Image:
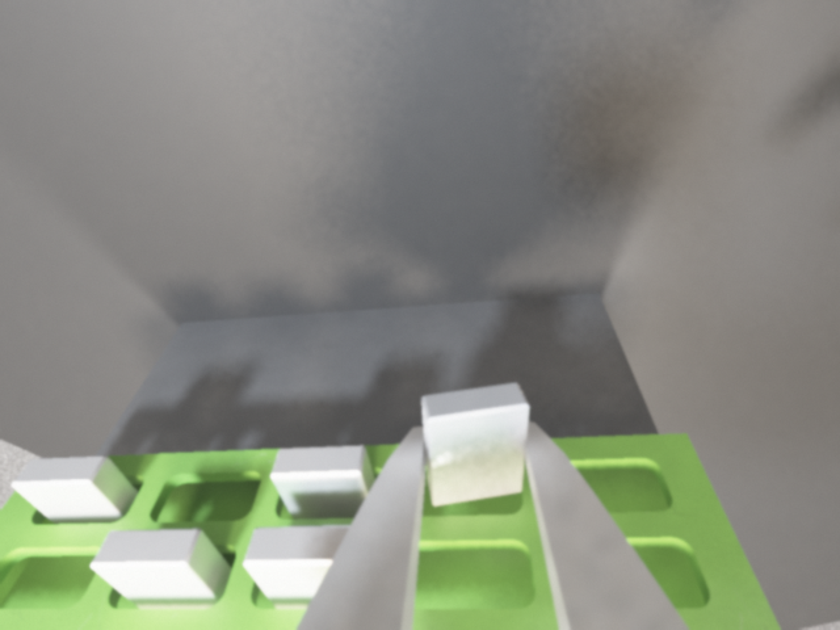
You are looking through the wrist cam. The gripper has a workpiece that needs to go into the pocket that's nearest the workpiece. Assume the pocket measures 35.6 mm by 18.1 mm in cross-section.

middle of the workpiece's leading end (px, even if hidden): (473, 486)
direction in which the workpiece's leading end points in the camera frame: [0.06, 0.83, 0.55]
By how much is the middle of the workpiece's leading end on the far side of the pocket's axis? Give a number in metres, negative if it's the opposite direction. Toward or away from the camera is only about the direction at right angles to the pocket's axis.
-0.0003
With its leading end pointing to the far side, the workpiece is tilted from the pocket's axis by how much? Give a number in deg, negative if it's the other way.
-6
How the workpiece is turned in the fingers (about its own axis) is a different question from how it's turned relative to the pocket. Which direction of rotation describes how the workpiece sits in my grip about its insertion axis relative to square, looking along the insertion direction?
Counterclockwise
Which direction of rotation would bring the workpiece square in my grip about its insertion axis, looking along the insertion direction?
Clockwise
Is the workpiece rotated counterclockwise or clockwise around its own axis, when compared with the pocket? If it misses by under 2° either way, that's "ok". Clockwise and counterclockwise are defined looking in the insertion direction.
counterclockwise
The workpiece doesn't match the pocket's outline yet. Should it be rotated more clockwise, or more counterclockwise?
It should be rotated more clockwise.
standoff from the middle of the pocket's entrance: 0.0015 m
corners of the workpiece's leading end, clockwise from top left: (430, 481), (510, 469), (518, 491), (435, 505)
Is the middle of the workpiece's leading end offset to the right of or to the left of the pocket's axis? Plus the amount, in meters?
right, 0.0031 m
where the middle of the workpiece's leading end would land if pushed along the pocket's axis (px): (474, 489)
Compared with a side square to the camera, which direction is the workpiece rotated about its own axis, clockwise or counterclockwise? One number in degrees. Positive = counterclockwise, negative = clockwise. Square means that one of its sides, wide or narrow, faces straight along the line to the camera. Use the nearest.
14
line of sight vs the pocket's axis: 32°
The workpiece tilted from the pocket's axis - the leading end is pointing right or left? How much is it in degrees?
left, 3°
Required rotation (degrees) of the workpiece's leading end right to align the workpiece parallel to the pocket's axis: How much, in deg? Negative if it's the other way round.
3
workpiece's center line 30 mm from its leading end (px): (474, 417)
